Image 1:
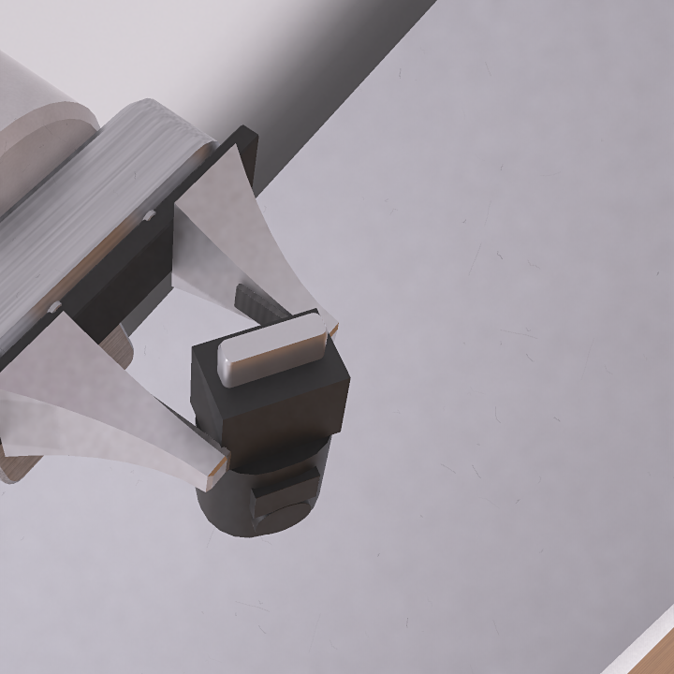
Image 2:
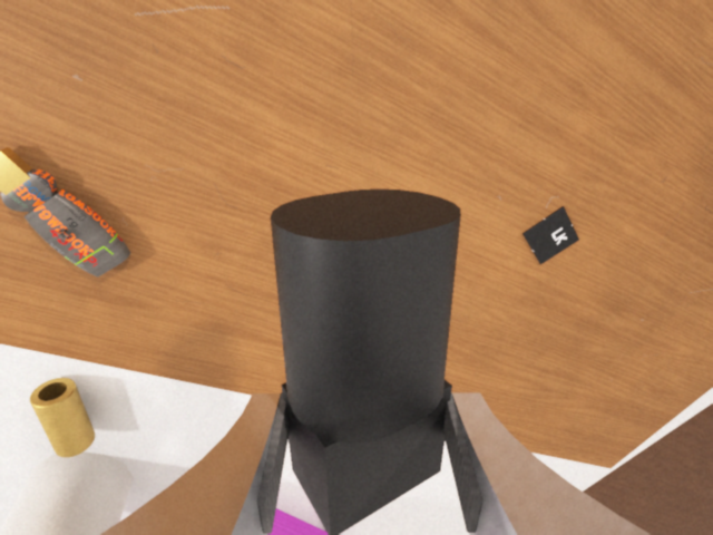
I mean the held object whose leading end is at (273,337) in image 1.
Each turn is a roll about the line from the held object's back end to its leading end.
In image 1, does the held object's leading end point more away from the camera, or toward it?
Toward
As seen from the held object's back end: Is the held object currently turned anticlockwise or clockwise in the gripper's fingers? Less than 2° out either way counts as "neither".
Anticlockwise
